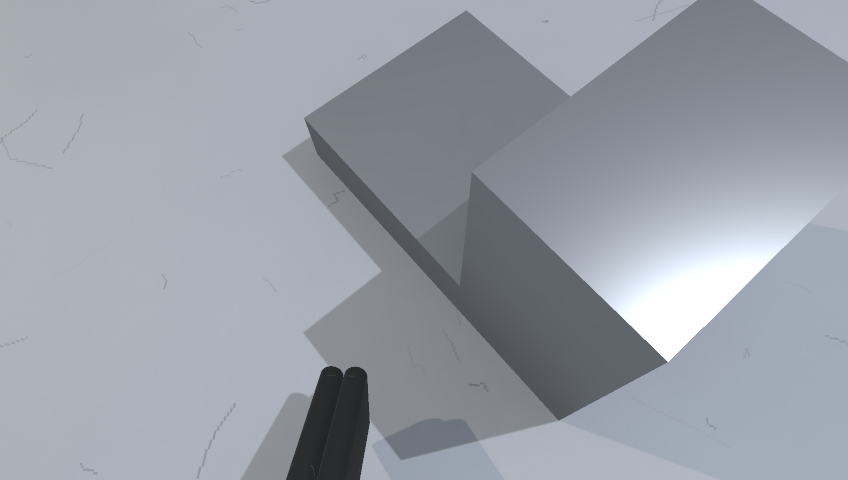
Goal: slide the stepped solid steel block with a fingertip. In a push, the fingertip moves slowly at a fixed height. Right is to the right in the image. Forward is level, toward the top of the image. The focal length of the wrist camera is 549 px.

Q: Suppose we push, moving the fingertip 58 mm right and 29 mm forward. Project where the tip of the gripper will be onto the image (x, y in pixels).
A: (619, 261)

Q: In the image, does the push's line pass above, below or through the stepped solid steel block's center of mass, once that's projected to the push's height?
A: Below it

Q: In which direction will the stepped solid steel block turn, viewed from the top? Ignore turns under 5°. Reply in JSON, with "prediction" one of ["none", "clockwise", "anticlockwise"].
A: {"prediction": "anticlockwise"}
